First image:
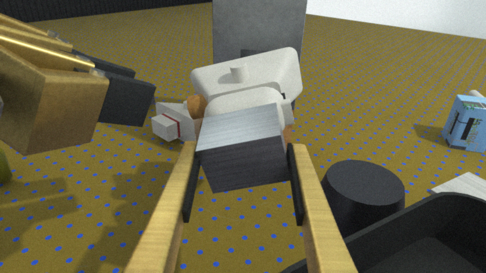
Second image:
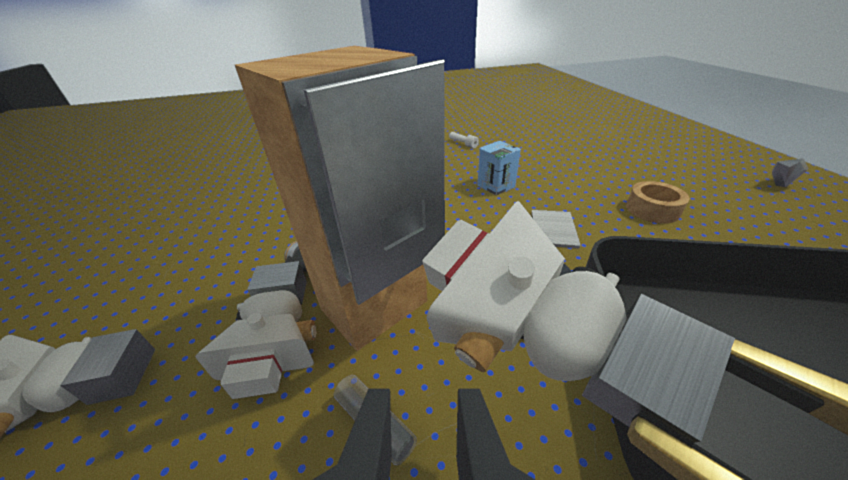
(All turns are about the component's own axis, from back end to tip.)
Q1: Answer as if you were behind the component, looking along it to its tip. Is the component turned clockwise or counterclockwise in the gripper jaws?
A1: counterclockwise
